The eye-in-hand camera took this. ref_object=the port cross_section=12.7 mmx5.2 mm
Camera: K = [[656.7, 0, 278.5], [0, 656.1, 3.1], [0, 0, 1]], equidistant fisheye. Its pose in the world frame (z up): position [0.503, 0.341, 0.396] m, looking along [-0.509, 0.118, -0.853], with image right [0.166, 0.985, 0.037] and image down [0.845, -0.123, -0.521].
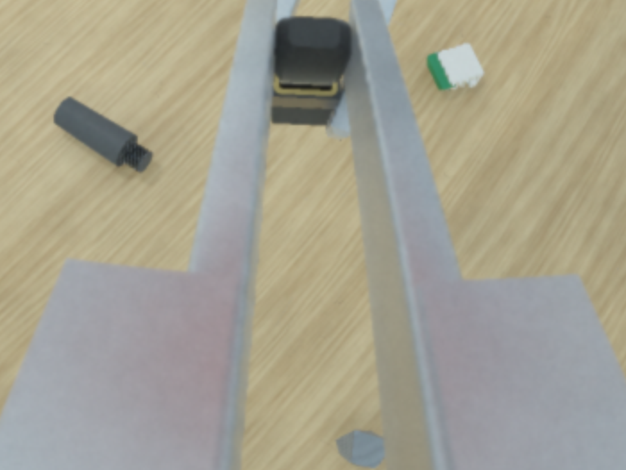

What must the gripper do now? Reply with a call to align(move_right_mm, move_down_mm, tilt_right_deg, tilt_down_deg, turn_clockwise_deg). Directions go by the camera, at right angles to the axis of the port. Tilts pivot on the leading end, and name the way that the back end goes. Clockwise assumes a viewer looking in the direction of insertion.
align(0.0, 0.0, 0, 0, 0)

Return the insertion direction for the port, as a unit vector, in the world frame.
[-0.21, 0.07, -0.98]

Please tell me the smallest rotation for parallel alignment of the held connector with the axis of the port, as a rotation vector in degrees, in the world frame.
[0, 0, 0]

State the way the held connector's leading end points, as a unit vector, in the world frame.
[-0.20, 0.07, -0.98]

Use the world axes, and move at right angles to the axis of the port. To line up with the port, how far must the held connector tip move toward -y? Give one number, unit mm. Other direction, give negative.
0.0
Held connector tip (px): (306, 74)
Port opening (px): (305, 79)
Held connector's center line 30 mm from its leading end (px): (313, 38)
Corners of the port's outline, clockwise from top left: (279, 67), (333, 69), (332, 91), (278, 88)
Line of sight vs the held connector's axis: 13 degrees

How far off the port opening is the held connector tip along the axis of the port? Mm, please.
Unclear when looking along the axis: about 0 to 8 mm. A side view would help.
